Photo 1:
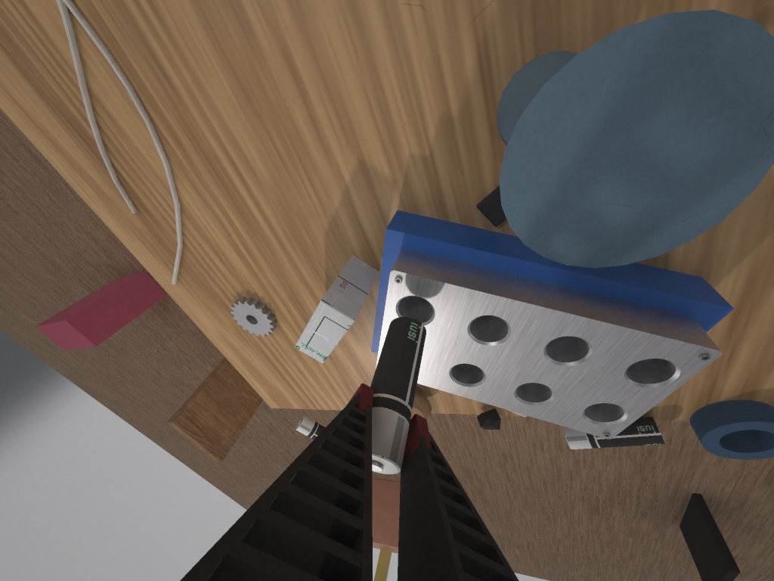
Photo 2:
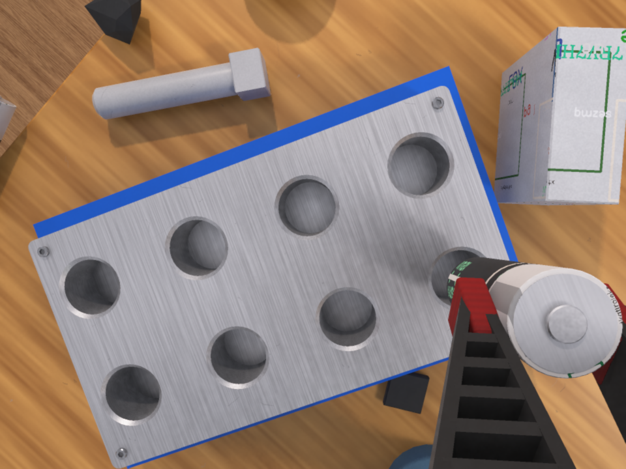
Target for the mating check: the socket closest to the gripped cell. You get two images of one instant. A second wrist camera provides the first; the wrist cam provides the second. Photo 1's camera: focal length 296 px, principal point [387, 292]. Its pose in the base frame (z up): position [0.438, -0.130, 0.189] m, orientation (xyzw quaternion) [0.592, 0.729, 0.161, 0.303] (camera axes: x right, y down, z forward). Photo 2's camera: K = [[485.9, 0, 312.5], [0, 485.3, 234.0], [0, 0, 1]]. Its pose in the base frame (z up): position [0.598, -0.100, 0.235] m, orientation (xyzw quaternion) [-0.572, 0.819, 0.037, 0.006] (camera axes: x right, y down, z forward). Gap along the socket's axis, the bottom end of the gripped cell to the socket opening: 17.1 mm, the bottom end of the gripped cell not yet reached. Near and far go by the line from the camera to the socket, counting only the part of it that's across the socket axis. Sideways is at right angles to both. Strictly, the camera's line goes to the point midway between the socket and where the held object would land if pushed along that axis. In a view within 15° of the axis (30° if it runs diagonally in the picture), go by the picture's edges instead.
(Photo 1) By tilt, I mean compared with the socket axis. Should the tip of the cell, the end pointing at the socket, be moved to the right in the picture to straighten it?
Yes
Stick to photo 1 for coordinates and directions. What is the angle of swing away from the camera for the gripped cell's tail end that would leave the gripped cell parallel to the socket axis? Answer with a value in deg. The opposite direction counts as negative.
-5
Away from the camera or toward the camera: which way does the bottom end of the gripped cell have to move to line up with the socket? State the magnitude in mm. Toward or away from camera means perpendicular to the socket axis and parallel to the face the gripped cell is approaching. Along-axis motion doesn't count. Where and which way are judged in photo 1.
away, 0.9 mm
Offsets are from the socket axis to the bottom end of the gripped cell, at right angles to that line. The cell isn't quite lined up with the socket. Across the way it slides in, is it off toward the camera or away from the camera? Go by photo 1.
toward
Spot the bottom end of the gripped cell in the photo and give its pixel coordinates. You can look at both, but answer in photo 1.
[407, 329]
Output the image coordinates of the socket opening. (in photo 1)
[415, 311]
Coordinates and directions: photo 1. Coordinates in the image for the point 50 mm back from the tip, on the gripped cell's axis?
[386, 415]
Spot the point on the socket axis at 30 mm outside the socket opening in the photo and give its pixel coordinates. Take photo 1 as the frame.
[404, 348]
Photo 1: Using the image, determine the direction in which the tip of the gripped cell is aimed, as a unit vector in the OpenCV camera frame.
[0.23, -0.66, 0.71]
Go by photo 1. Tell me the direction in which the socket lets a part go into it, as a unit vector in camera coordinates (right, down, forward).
[0.25, -0.59, 0.77]
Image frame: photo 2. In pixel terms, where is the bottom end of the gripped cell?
[478, 288]
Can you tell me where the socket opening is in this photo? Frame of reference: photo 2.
[461, 279]
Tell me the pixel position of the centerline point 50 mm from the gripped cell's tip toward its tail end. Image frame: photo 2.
[529, 309]
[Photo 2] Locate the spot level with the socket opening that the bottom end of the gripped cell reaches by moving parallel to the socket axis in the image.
[465, 280]
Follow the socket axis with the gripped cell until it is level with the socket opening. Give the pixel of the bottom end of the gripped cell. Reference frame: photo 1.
[413, 309]
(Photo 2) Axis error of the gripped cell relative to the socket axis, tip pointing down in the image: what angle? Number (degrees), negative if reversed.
2
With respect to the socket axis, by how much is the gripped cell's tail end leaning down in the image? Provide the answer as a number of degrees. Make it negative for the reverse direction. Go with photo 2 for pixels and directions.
-2
